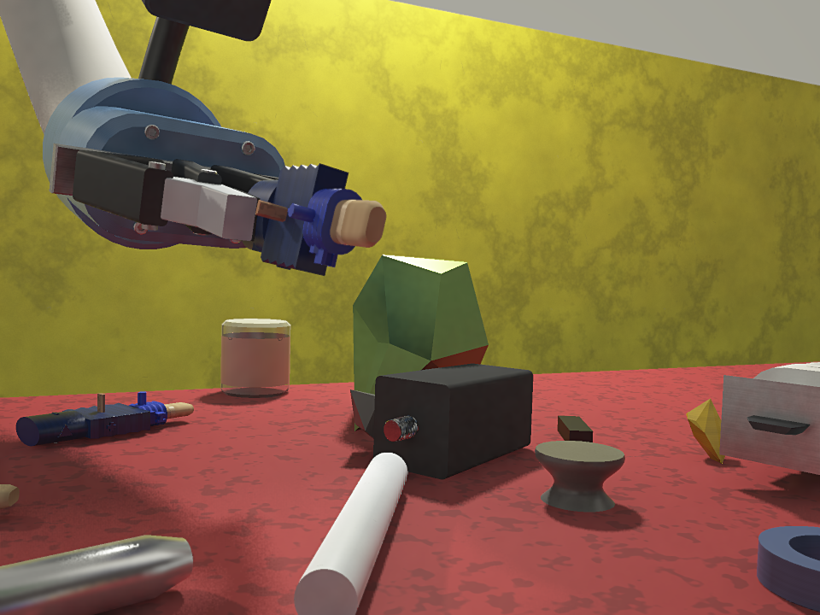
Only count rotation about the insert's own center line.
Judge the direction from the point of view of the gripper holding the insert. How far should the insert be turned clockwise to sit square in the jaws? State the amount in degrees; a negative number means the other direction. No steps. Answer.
7.9
